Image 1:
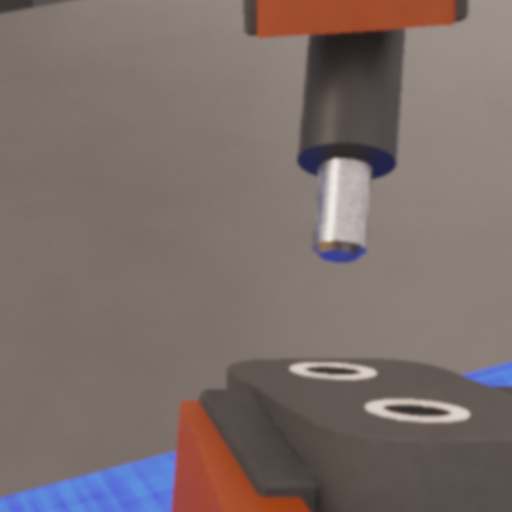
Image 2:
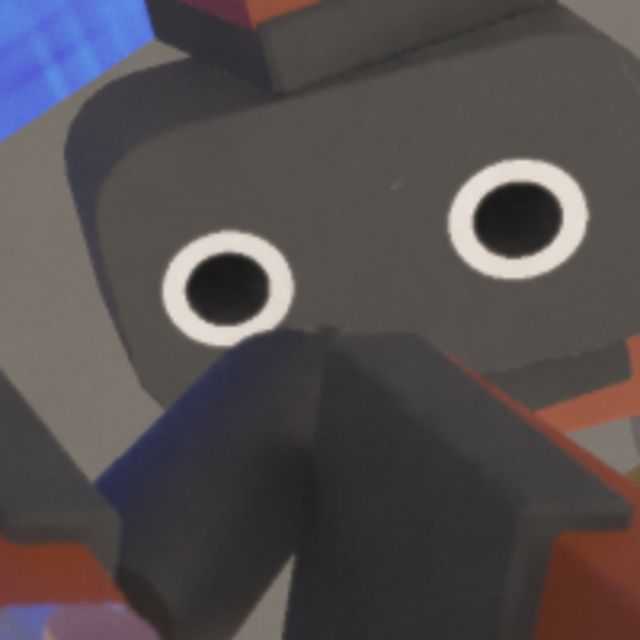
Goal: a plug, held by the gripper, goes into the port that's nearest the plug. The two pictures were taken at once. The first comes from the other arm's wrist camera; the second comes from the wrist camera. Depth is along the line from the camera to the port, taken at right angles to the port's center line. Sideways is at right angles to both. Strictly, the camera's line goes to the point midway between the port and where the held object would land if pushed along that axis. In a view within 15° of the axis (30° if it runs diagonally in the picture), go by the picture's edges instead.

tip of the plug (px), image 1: (338,256)
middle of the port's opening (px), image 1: (332,370)
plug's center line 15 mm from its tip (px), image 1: (348,129)
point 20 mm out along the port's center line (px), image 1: (337,190)
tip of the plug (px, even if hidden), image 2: (329,361)
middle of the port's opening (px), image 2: (227,289)
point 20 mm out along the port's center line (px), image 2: (290,398)
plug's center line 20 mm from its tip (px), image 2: (257,445)
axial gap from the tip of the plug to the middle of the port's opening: 13 mm
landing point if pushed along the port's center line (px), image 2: (285,291)
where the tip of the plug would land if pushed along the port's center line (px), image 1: (334,377)

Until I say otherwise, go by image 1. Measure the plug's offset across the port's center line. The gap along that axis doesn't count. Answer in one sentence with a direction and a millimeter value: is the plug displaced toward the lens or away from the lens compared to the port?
It is displaced 4 mm toward the lens.

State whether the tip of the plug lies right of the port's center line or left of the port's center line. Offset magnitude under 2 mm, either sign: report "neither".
neither

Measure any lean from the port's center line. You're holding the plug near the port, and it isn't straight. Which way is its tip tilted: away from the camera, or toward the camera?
toward

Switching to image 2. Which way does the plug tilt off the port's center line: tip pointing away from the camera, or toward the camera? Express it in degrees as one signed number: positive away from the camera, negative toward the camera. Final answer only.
18

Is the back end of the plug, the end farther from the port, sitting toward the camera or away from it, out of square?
Toward the camera
